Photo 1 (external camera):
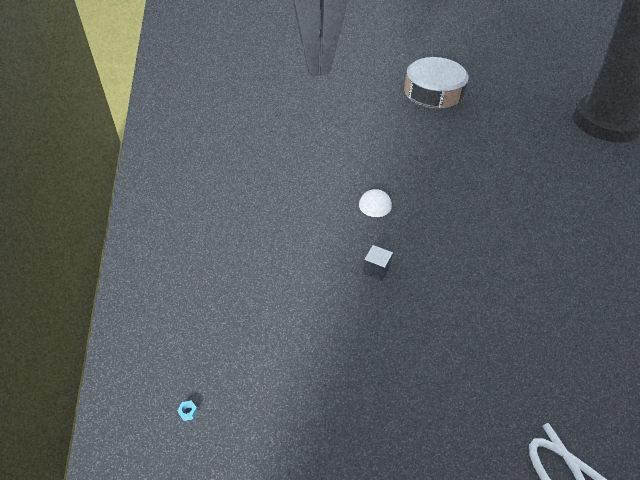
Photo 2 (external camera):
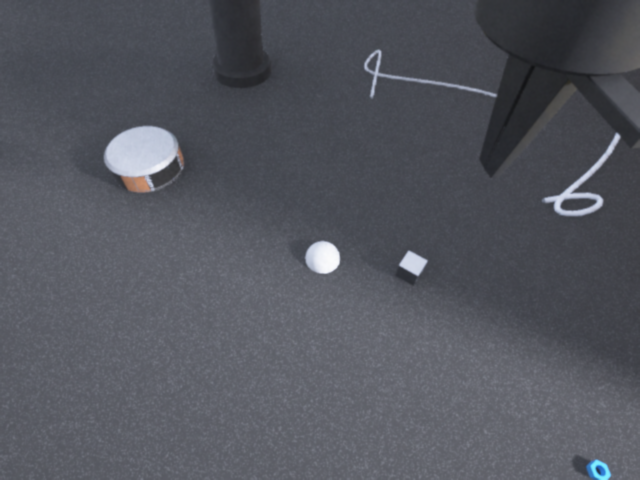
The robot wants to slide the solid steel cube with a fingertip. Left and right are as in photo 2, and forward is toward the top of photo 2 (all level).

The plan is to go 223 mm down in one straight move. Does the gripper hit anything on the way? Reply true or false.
true
